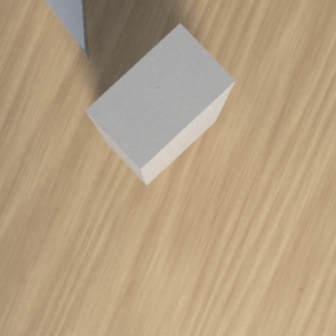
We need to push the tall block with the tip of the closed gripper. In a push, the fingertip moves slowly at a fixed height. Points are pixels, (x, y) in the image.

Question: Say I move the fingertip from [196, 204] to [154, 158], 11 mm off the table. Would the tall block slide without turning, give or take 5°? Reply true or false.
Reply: false
